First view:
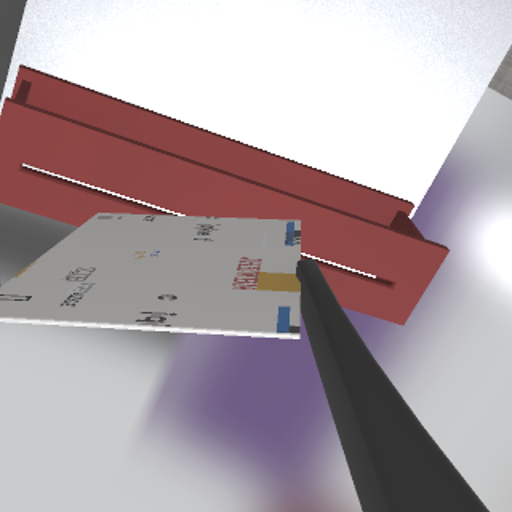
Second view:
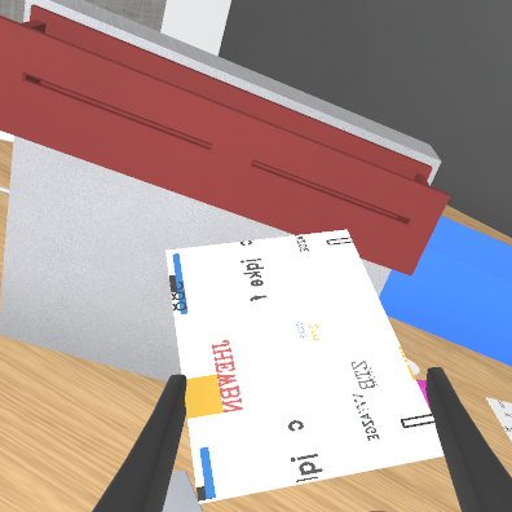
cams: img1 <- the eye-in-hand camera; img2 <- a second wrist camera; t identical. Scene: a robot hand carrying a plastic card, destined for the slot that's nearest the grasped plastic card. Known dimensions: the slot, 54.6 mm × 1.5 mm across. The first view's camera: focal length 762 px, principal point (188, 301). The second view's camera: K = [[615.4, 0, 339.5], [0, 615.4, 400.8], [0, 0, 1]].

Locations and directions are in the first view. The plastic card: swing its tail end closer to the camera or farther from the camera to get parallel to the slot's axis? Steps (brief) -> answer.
Tip at (197, 218)
50 mm back along its center line: (165, 267)
If it were straight, that would be at (217, 321)
The difference has a component of 51.5 px closer to the camera
At about 4.15 px/mm, that's 51.5 / 4.15 = 12.4 mm
Its tail end leans asin(12.4 / 50) = 14° that way, so its tip points farther from the camera
Answer: Farther

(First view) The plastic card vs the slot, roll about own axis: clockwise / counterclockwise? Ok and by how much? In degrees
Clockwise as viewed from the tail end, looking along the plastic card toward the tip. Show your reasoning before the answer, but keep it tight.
Across its tip, its midline runs from (103, 214) to (295, 221)
Matched to the slot, that would run from (108, 180) to (287, 255)
So it's rolled about 21° counterclockwise
Answer: 21° counterclockwise

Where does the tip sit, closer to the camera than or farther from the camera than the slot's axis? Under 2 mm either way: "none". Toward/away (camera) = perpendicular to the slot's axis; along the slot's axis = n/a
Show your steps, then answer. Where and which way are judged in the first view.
The first view: tip at (197, 218), slot at (112, 195)
The second view: tip at (259, 240), slot at (333, 194)
Let g be the gap along the axis, d the offset away from the first view's camera, and s the offset to the right in the first view
s ≈ 23.3 mm
In the first view it looks 4.7 mm out along the axis: 0.41 g + 0.91 d - 0.12 s = 4.7
In the second view it looks 10.0 mm out along the axis: 0.29 g - 0.95 d - 0.07 s = 10.0
Solving: g = 27.1 mm, d = -4.0 mm
Answer: Closer

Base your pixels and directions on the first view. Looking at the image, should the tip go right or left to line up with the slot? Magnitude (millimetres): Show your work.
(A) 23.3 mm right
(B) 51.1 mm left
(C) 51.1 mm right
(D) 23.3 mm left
Tip at (197, 218), slot at (112, 195)
Gap along the axis ≈ 27.1 mm
Pushed straight in, it lands at (190, 178)
Its miss has a component of 79.1 px right
Scale that way ≈ 3.39 px/mm
Offset = 79.1 / 3.39 = 23.3 mm
Answer: D

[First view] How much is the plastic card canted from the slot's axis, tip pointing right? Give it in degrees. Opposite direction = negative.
11

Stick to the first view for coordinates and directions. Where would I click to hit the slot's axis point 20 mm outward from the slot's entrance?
(111, 225)

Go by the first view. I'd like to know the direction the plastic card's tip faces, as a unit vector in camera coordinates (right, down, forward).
[0.14, -0.30, 0.94]

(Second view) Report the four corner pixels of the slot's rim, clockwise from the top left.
(256, 163), (407, 220), (405, 224), (255, 167)

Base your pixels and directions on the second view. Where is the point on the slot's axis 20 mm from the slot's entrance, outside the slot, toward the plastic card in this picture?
(336, 215)

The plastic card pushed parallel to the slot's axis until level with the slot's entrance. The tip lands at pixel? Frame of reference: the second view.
(263, 210)

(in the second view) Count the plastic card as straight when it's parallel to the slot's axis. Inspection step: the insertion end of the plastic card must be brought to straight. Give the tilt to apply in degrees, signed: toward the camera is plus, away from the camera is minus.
-13°
